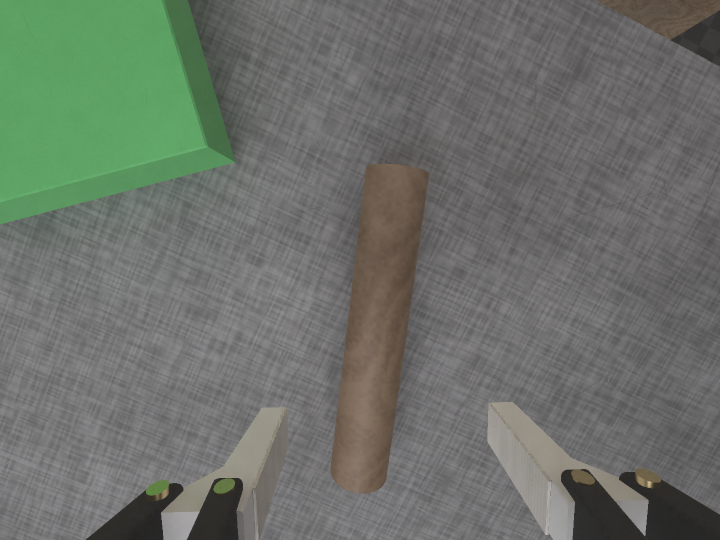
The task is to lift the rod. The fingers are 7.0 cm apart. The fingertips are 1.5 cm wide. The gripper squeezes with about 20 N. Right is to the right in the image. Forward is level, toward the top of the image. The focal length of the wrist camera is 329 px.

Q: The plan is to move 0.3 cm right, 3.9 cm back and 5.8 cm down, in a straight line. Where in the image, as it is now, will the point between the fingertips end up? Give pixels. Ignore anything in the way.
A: (381, 429)

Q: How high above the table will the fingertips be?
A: 2.1 cm

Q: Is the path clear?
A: Yes.
